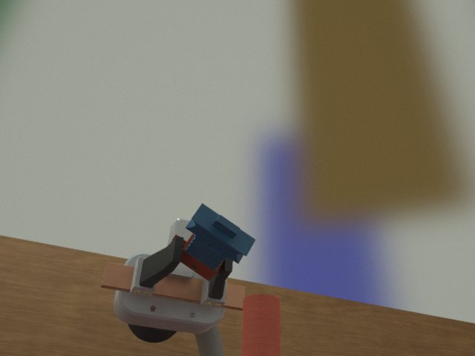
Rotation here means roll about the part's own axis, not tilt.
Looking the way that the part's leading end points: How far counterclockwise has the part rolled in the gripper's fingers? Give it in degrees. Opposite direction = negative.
+25

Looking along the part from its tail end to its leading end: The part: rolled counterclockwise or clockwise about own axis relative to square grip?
Counterclockwise

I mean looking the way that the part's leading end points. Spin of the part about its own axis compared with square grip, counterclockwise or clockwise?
Counterclockwise
